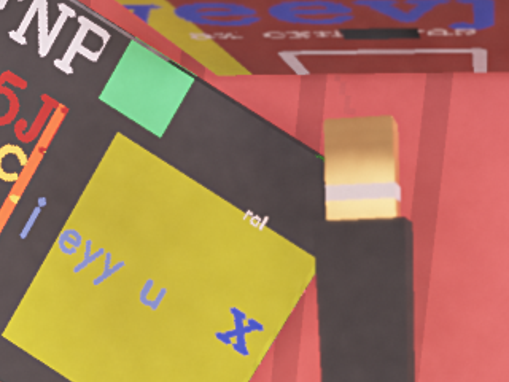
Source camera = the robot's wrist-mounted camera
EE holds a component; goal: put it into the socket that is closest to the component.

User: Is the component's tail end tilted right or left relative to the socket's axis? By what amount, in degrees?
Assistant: 2.3 degrees right
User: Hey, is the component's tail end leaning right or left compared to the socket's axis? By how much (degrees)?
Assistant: 2.3 degrees right
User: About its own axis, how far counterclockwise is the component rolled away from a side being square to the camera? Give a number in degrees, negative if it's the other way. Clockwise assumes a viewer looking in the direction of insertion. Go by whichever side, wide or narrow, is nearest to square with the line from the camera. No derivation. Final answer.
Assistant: 9.0
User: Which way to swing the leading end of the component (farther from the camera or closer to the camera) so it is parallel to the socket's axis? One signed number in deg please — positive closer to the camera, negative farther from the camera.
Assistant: 2.4
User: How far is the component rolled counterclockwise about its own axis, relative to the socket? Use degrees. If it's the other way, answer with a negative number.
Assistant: 2.2
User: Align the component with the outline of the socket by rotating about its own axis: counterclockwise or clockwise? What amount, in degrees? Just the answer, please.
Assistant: 2.2 degrees clockwise
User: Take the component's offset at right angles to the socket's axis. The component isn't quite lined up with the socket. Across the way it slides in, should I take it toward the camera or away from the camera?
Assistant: away
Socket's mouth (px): [380, 33]
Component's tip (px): [361, 120]
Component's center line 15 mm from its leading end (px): [366, 281]
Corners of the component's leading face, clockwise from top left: [323, 118], [392, 114], [397, 122], [331, 126]
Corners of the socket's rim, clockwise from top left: [338, 28], [417, 27], [420, 38], [344, 40]
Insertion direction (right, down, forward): [0.01, -1.00, -0.09]
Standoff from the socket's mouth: 8.2 mm
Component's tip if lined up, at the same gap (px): [379, 122]
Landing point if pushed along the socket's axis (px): [361, 31]
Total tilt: 3.3 degrees
